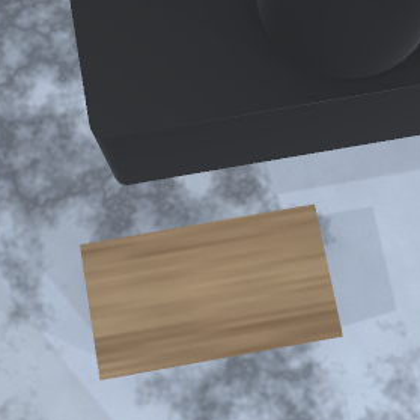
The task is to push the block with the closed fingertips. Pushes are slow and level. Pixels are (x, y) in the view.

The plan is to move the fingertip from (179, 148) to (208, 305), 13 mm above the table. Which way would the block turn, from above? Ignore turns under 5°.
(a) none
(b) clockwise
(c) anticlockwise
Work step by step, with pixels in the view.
In the view, it goes mostly down.
The center of mass is at (208, 297). Projected to the push's height, it's at (207, 301).
The push's line passes through the center of mass.
Pushing down, through the center of mass, slides it with almost no turn.
Answer: a
